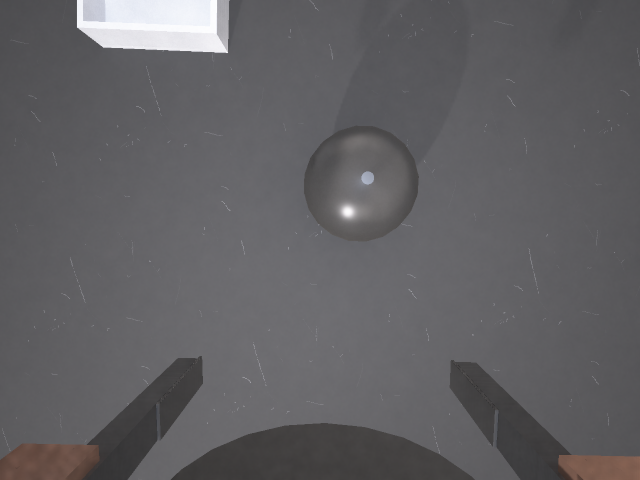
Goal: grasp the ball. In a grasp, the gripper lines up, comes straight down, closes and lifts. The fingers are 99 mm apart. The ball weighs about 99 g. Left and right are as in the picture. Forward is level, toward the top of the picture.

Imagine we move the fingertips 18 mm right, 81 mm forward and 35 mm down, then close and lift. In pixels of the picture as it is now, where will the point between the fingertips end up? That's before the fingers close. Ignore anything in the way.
[360, 179]

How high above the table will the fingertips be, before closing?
66 mm

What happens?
It slips out as the fingers close.

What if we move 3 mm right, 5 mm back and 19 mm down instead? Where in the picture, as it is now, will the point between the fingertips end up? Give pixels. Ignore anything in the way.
[332, 359]

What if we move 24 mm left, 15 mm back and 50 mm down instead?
[285, 348]
